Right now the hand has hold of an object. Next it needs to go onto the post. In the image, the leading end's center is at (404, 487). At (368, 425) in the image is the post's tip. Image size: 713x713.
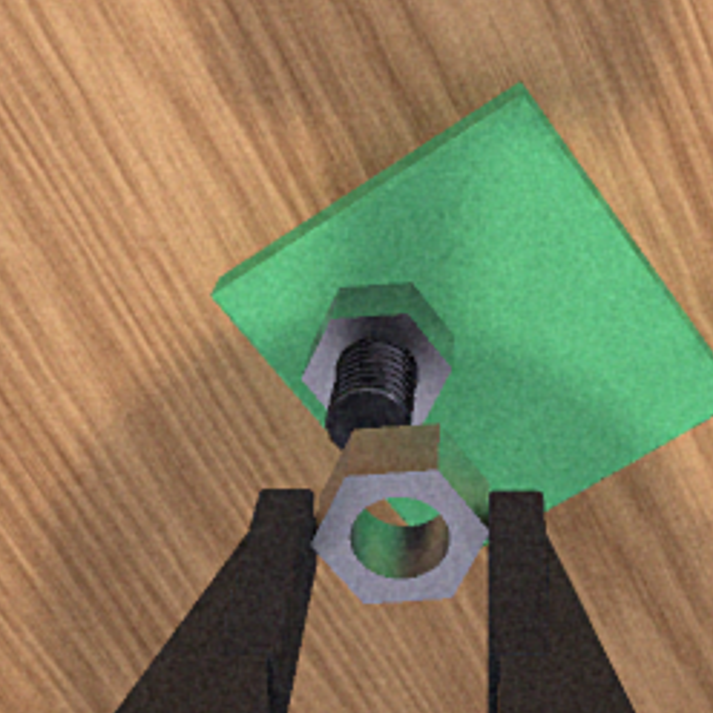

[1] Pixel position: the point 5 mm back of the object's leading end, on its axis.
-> (402, 516)
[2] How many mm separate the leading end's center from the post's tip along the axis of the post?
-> 7 mm
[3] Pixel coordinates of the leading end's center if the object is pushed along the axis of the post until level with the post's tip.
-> (408, 449)
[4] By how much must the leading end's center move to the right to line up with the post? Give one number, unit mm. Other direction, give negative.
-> -5
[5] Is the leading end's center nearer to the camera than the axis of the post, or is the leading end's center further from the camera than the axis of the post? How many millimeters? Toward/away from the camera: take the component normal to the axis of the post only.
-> further, 2 mm
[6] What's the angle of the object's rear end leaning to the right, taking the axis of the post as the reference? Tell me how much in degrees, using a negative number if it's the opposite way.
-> 1
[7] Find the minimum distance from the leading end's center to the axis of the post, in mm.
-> 6 mm
